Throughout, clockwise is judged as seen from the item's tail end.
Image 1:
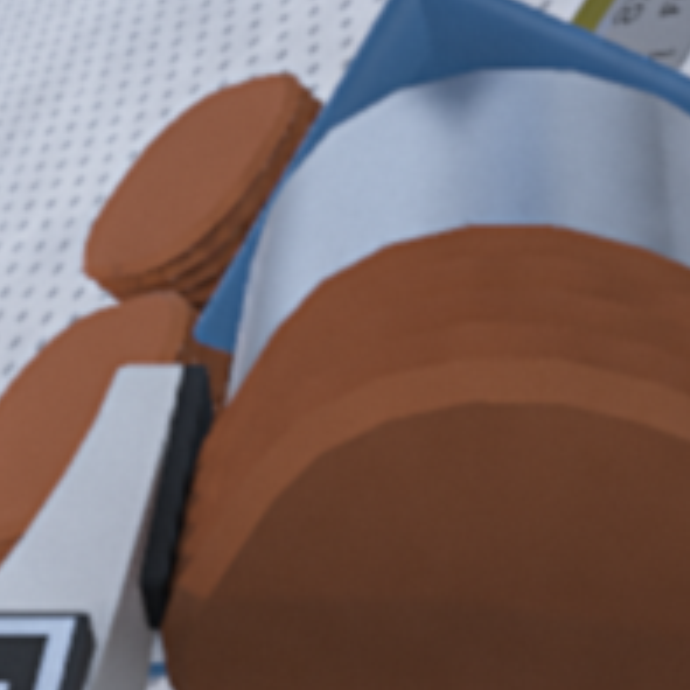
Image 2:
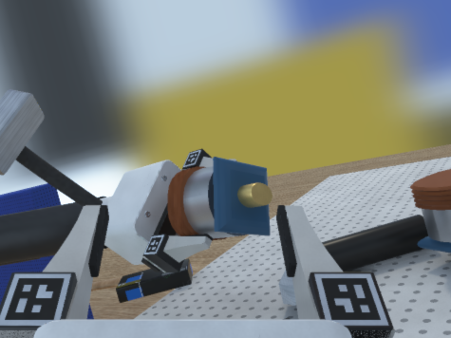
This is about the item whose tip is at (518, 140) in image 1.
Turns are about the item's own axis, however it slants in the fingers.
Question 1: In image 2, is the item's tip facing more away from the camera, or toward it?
toward

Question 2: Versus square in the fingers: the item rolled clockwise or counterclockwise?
clockwise
